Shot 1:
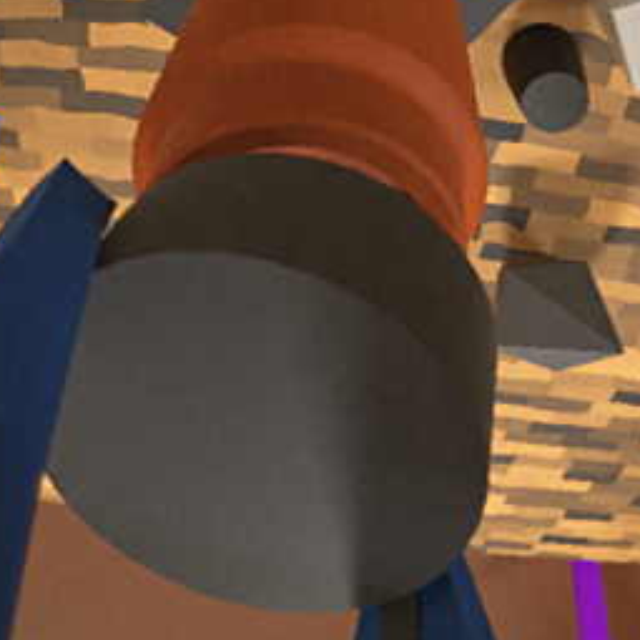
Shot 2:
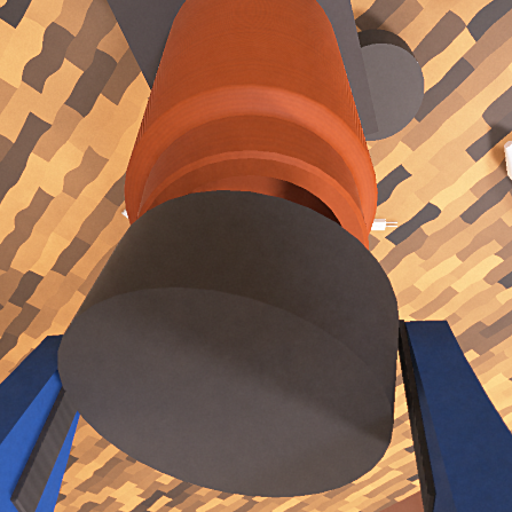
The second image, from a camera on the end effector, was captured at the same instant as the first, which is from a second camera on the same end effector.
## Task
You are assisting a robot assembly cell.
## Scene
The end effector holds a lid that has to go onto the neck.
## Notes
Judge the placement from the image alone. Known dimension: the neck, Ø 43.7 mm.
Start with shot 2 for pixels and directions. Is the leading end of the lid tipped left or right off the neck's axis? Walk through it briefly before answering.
Leading end at (252,314)
20 mm back along its center line: (223,410)
If it were straight, that would be at (251,409)
The difference has a component of 28.7 px left
At about 6.94 px/mm, that's 28.7 / 6.94 = 4.1 mm
Its rear end leans asin(4.1 / 20) = 12° that way, so its leading end points right
Answer: right
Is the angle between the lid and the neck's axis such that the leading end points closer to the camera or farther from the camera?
closer
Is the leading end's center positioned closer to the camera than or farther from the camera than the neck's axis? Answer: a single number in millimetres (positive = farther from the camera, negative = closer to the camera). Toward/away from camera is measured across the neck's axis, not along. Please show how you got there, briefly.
Shot 2: leading end at (252,314), neck at (252,261)
Shot 1: leading end at (288,343), neck at (298,264)
Let g be the gap along the axis, d the offset away from shot 2's camera, and s the offset to the right in shot 2
s ≈ 0.1 mm
In shot 2 it looks 8.8 mm out along the axis: 0.62 g + 0.79 d = 8.8
In shot 1 it looks 0.0 mm across the axis (right is positive): -0.78 d + 0.63 s = 0.0
Solving: g = 14.1 mm, d = 0.1 mm
Answer: +0.1
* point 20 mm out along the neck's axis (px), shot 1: (284,380)
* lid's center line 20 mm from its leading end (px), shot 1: (241,462)
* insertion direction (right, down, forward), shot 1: [0.06, -0.73, 0.69]
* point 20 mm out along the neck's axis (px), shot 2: (251,338)
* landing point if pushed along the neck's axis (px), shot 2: (252,262)
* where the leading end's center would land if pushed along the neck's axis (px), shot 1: (297,265)
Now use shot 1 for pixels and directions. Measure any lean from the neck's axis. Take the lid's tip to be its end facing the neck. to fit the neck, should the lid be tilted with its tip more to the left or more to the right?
left
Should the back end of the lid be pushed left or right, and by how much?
Right, 9°
